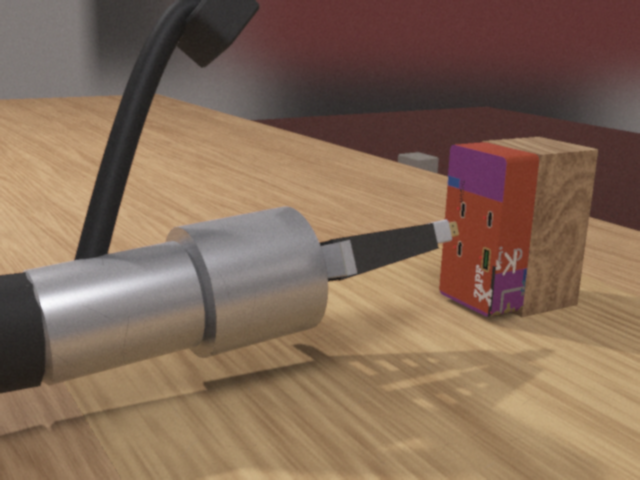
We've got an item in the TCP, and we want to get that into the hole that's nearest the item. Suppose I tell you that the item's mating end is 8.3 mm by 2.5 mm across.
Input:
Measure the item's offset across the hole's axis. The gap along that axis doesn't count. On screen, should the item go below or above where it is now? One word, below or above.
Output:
above
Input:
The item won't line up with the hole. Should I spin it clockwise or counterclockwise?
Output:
Spin it 21.9° clockwise.
